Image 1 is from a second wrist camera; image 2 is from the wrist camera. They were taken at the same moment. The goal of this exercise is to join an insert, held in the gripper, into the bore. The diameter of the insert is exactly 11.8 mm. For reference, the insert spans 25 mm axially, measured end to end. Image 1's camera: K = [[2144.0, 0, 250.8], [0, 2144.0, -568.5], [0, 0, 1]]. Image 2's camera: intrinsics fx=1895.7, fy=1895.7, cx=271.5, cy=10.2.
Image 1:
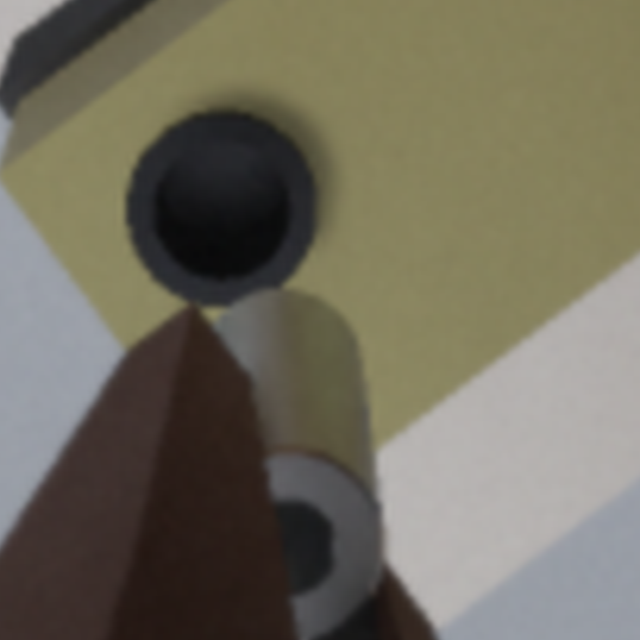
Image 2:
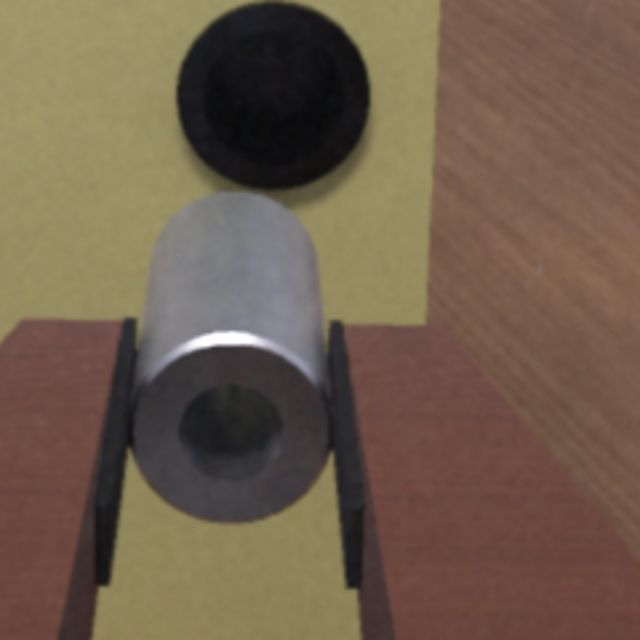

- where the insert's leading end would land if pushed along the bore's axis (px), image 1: [272, 215]

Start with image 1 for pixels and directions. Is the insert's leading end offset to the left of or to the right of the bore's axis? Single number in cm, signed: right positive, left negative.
0.4
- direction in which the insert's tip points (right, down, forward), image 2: [-0.01, -0.23, 0.97]
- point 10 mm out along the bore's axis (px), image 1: [221, 254]
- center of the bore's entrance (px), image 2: [273, 98]
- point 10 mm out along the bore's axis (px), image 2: [274, 133]
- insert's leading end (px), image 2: [234, 271]
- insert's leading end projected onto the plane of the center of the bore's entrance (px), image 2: [238, 134]
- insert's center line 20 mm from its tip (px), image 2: [231, 395]
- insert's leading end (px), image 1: [281, 370]
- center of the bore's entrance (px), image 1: [221, 211]

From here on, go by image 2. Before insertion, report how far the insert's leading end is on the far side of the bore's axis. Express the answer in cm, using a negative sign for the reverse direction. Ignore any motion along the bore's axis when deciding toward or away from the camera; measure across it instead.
0.3

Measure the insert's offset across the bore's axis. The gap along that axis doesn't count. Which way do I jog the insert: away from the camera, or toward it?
toward
